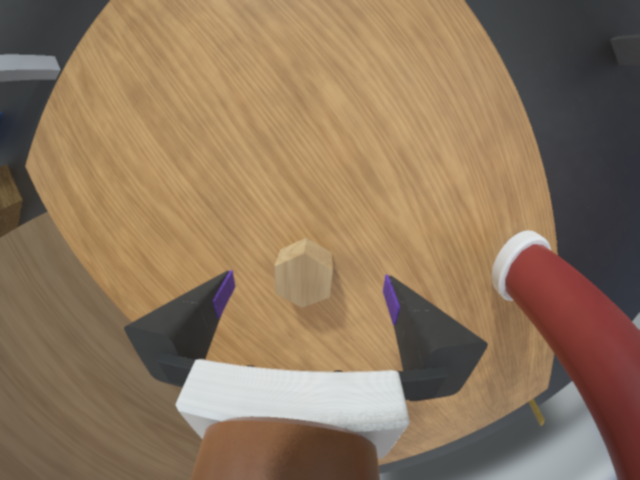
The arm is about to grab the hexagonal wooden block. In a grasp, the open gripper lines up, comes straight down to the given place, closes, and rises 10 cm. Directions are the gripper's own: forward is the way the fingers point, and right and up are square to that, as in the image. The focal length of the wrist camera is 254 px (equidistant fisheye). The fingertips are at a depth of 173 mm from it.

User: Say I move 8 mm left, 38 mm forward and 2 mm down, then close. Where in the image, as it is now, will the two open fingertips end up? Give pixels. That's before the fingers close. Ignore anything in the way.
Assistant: (239, 255) and (365, 259)

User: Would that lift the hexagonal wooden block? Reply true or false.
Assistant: false
